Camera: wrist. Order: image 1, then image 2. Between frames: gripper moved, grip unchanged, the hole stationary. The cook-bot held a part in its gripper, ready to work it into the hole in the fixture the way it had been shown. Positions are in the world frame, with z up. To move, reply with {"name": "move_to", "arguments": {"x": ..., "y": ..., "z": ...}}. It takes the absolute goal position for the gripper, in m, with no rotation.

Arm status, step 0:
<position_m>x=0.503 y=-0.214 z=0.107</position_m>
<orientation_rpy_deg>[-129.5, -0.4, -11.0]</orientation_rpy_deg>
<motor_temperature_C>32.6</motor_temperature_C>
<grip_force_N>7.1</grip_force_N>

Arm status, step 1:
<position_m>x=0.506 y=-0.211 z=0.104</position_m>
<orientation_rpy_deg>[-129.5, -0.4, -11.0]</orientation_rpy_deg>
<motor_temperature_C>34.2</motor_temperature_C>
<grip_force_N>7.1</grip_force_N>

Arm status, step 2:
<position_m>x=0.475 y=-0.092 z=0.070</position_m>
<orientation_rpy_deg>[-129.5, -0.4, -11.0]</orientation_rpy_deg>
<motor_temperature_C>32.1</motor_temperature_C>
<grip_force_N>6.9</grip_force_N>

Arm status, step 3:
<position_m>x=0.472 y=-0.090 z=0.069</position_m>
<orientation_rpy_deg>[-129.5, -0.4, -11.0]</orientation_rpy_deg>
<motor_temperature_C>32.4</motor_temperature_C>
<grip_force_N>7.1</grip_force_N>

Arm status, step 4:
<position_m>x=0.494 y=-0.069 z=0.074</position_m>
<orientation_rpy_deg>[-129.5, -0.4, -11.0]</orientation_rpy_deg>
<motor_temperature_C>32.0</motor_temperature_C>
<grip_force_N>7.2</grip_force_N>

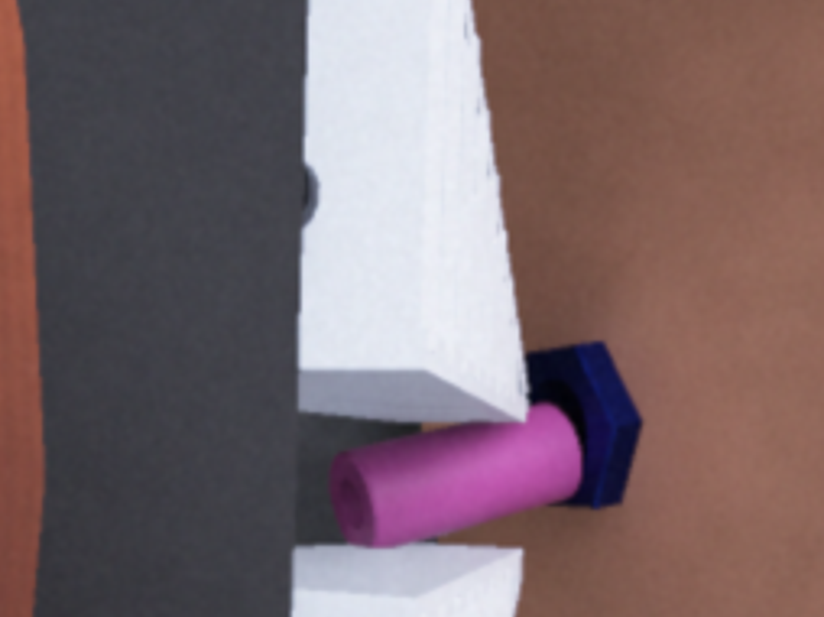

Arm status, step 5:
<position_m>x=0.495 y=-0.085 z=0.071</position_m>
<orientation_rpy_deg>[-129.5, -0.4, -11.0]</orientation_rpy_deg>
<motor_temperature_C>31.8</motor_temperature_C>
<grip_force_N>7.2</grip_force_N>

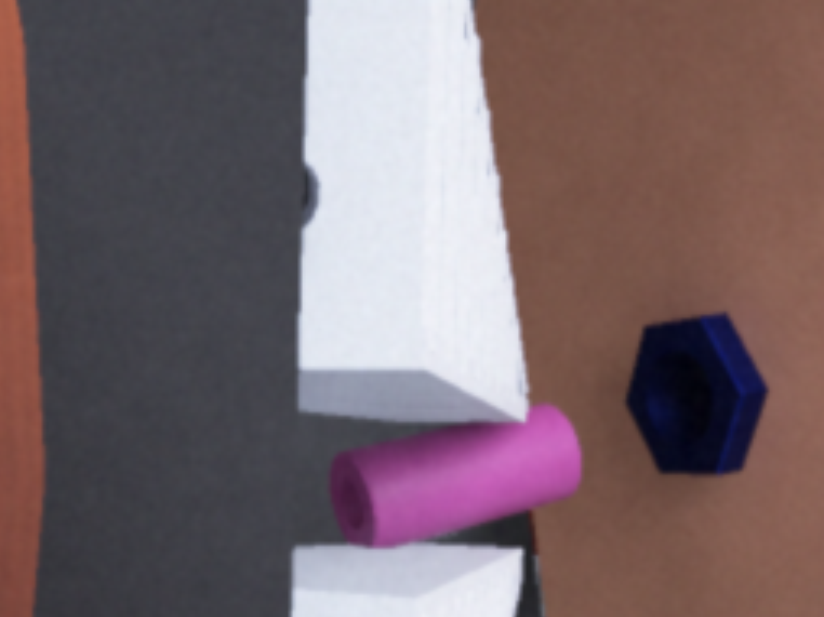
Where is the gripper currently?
x=0.495 y=-0.085 z=0.071

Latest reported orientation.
[-129.5, -0.4, -11.0]

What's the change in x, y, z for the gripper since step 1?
x=-0.011 y=0.126 z=-0.033
